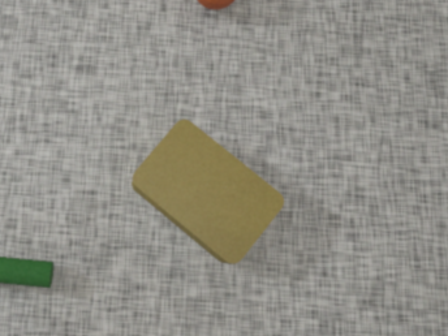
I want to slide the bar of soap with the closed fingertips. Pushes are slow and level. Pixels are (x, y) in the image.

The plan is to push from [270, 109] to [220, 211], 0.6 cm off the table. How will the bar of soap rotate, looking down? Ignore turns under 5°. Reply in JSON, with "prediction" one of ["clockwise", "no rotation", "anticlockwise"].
{"prediction": "clockwise"}
